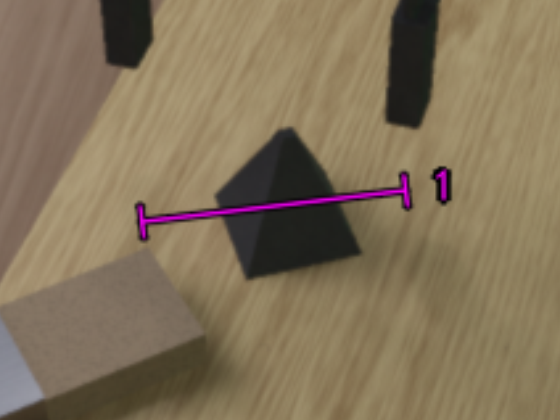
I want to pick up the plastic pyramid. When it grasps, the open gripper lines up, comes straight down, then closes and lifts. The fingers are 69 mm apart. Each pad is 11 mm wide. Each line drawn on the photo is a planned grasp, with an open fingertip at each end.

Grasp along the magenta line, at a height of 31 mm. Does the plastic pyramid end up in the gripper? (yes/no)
no
